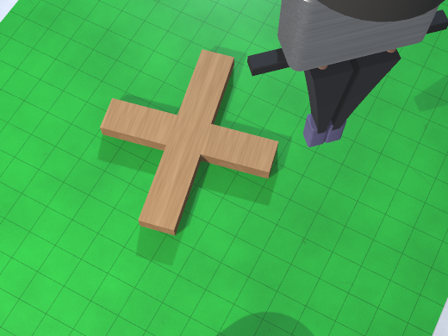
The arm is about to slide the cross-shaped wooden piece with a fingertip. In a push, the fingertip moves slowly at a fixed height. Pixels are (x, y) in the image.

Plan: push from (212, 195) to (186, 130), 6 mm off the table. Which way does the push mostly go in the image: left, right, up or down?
up

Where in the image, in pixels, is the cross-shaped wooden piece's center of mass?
(189, 137)

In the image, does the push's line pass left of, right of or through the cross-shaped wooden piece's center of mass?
Through it

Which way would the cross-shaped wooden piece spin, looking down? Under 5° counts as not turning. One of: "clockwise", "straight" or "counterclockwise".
straight
